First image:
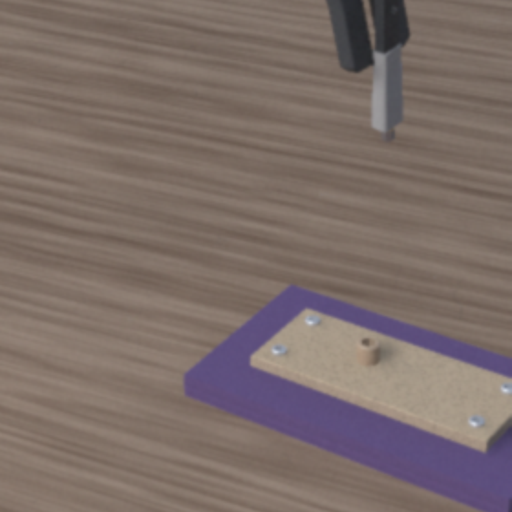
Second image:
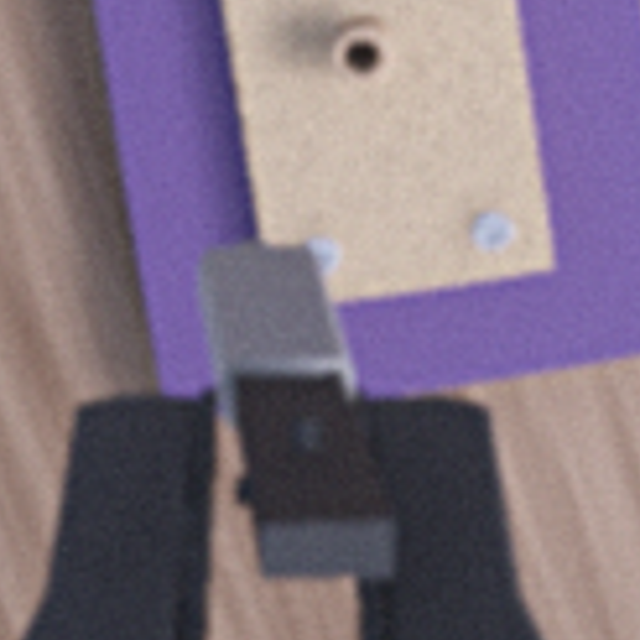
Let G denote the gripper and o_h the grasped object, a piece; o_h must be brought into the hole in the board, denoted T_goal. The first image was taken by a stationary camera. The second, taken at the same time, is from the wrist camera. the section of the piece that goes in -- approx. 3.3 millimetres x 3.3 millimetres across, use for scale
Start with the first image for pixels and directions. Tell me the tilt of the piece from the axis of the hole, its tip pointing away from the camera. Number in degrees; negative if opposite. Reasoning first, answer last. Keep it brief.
If it were straight, the piece would be seen about 62° from end-on
It's seen about 55° from end-on
Its back end leans 62 - 55 = 7° towards the camera, so its tip points away from the camera
=> 7

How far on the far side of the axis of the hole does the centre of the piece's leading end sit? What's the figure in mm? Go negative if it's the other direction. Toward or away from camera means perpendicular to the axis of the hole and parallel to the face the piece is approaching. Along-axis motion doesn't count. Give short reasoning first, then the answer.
The first image: tip at [387, 137], hole at [368, 342]
The second image: tip at [255, 260], hole at [362, 57]
Let g be the gap along the axis, d the offset away from the first image's camera, and s the offset to the right in the first image
s ≈ 3.5 mm
In the first image it looks 52.0 mm out along the axis: 0.83 g + 0.56 d = 52.0
In the second image it looks -7.4 mm across the axis (right is positive): -0.81 d - 0.59 s = -7.4
Solving: g = 58.2 mm, d = 6.6 mm
=> 6.6

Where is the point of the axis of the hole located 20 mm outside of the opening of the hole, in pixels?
[370, 278]

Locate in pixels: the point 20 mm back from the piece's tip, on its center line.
[387, 72]

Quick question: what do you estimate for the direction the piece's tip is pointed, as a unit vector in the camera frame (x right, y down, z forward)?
[0.14, 0.80, 0.58]

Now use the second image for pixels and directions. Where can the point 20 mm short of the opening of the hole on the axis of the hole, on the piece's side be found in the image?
[363, 107]

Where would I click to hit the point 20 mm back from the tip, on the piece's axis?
[277, 354]

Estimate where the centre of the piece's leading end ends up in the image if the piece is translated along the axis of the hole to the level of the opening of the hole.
[285, 68]

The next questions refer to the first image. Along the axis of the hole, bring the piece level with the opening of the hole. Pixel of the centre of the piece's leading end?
[382, 329]
